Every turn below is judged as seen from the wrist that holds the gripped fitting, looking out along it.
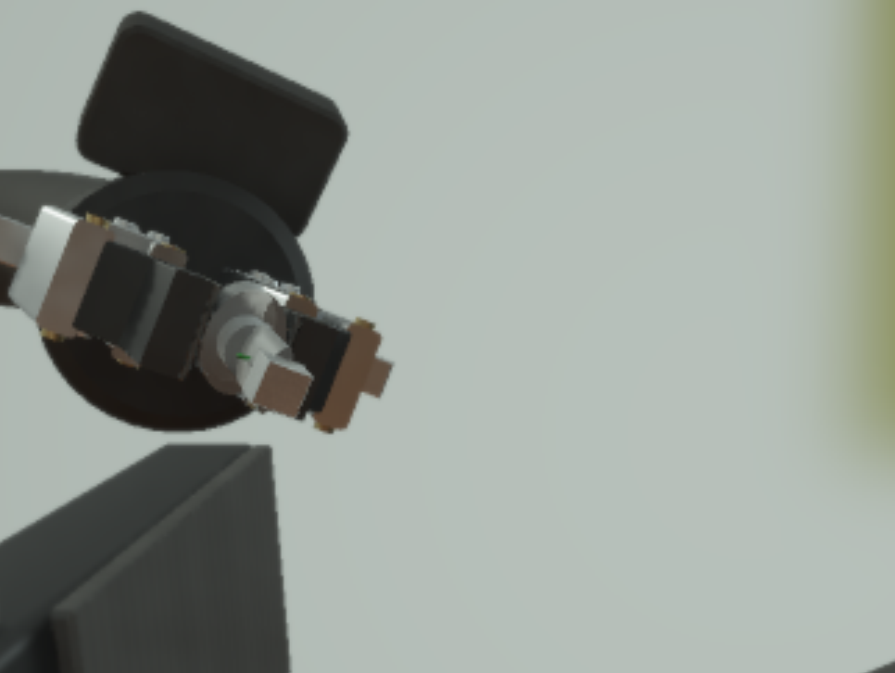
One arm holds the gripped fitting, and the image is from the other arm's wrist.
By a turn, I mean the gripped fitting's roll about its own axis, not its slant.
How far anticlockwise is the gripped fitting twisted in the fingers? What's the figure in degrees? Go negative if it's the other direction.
+1
